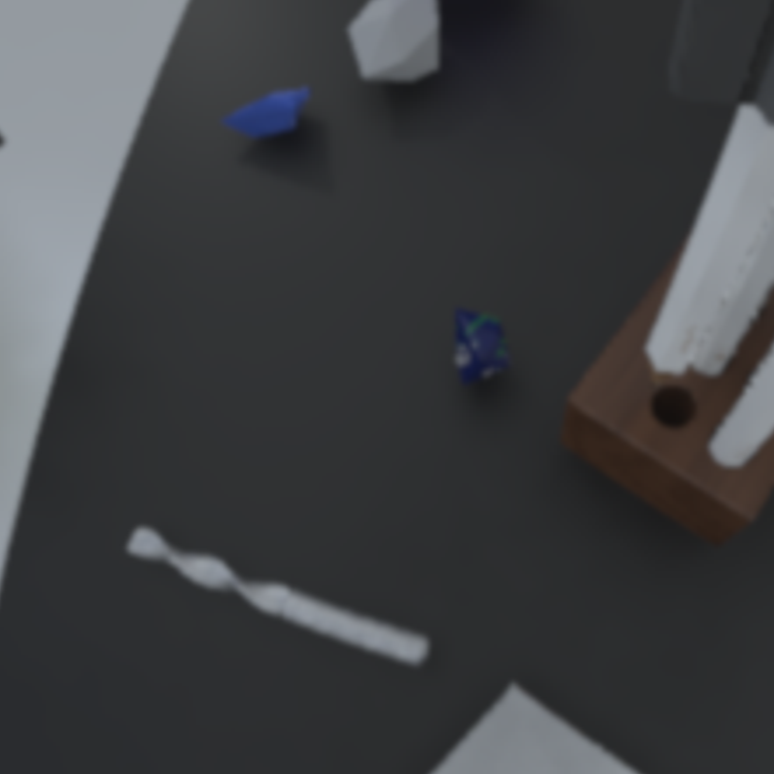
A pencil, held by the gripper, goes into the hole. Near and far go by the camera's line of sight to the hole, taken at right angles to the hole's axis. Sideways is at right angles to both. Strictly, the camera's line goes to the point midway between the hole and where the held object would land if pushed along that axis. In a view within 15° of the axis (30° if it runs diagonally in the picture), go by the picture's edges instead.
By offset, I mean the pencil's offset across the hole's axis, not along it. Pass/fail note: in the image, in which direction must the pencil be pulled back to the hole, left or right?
Right
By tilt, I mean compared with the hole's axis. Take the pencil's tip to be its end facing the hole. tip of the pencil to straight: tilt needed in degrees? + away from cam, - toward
-2.0°
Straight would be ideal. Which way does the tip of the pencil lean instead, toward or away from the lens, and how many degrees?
Away from the lens, 2.0°
